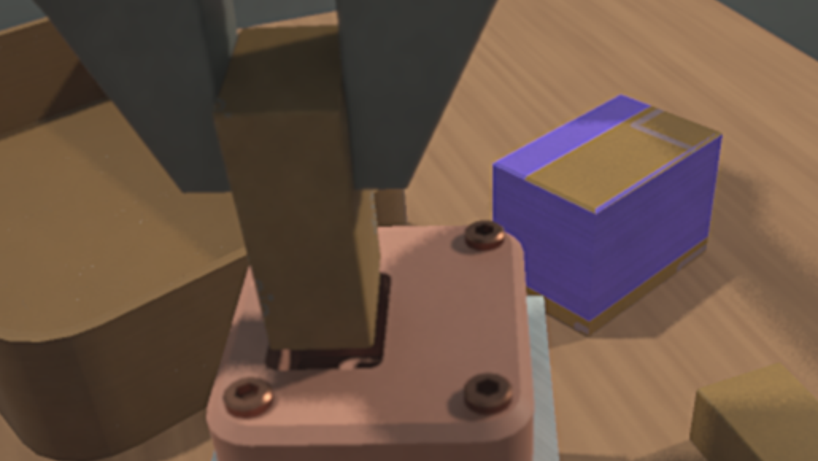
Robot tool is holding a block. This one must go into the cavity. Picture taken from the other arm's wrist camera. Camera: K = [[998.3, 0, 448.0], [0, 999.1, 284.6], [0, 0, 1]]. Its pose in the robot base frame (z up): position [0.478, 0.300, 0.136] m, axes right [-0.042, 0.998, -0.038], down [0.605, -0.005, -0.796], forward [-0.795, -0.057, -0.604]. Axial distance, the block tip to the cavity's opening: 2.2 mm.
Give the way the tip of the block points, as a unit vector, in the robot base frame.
[-0.10, 0.01, -0.99]
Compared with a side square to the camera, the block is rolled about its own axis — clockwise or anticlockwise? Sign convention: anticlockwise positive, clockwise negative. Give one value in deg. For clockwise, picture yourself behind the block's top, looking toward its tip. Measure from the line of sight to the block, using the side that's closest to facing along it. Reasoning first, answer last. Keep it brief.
Across its tip, its midline runs from (278, 301) to (377, 298)
Square to the camera, that would run from (278, 308) to (376, 291)
So it's rolled about 13° clockwise
So: -13
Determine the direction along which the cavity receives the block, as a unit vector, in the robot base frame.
[0.00, 0.00, -1.00]
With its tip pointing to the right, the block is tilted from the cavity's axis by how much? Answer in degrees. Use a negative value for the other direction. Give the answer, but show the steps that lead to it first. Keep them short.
Tip at (328, 299)
30 mm back along its center line: (292, 102)
If it were straight, that would be at (298, 89)
The difference has a component of 7.6 px to the left
At about 9.09 px/mm, that's 7.6 / 9.09 = 0.8 mm
Its top leans asin(0.8 / 30) = 2° that way, so its tip points to the right
So: 2
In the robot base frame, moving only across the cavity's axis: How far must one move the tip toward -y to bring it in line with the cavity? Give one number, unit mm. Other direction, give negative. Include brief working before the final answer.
Move to the right ≈ 0.1 mm, along [-0.22, 0.98, 0.00]
Move further from the camera ≈ -1.1 mm, along [-0.98, -0.22, 0.00]
y: 0.1 × 0.98 + -1.1 × -0.22 = 0.3 mm
So: -0.3
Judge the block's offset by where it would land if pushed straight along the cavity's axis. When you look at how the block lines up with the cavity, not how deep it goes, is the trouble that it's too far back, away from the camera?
Yes
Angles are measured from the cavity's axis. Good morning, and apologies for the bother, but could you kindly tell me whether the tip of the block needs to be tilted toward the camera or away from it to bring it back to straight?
Toward
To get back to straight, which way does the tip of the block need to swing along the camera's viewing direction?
Toward the camera
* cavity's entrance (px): (331, 318)
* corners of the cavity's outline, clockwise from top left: (285, 274), (392, 271), (382, 368), (261, 370)
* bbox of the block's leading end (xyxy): [268, 252, 381, 351]
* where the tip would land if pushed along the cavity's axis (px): (329, 313)
